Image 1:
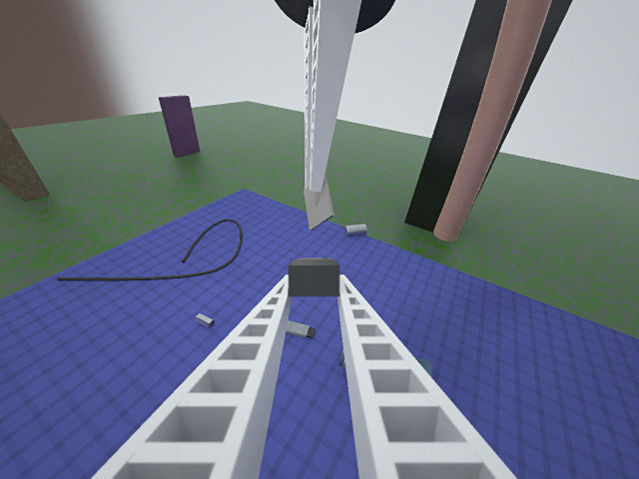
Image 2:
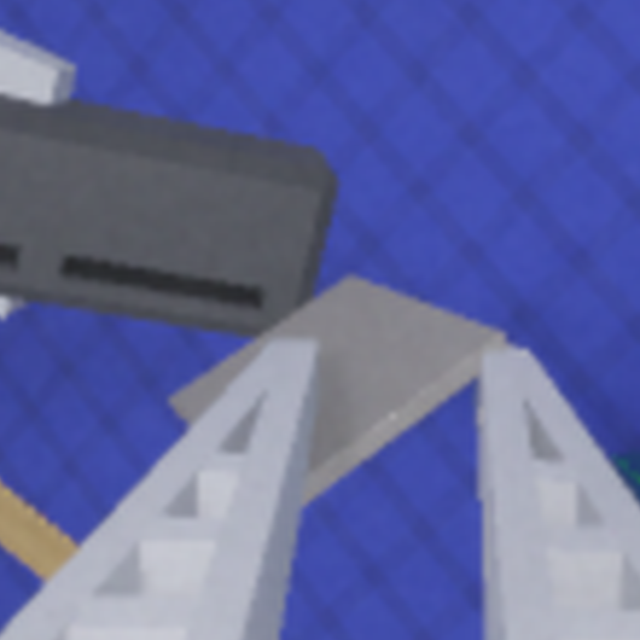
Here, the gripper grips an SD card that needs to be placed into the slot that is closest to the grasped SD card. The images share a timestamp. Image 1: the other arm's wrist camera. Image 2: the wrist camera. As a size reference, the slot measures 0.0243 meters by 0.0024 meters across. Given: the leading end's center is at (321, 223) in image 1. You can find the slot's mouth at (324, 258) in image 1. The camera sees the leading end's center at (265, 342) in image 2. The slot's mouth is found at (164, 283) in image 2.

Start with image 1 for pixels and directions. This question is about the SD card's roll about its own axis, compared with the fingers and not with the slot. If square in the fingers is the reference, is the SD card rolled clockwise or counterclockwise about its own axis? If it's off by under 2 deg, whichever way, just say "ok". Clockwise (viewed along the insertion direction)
Counterclockwise
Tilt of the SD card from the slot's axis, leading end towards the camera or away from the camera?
Towards
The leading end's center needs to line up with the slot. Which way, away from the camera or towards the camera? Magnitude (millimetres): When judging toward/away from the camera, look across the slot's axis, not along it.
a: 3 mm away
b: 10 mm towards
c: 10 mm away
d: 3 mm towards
b
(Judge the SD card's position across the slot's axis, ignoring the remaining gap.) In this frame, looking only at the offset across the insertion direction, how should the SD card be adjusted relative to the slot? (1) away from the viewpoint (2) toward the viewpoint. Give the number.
2
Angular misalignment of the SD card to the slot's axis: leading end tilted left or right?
Right
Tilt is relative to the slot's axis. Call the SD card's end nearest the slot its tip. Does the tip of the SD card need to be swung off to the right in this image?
No.
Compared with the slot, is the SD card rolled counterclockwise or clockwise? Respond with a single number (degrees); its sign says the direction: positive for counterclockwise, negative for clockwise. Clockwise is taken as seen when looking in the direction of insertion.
39
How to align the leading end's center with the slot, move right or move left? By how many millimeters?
2 mm right
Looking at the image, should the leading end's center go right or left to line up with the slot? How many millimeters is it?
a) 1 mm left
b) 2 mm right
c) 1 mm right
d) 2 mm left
b
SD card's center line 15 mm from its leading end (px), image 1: (317, 203)
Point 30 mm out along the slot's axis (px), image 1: (324, 210)
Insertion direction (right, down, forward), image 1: [0.00, 1.00, -0.06]
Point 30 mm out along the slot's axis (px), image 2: (172, 368)
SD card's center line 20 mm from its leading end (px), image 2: (347, 385)
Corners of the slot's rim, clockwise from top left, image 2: (65, 256), (265, 291), (260, 309), (61, 275)
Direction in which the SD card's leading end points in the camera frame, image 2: [-0.51, -0.08, 0.85]
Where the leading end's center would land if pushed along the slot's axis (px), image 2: (249, 281)
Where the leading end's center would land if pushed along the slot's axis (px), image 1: (321, 258)
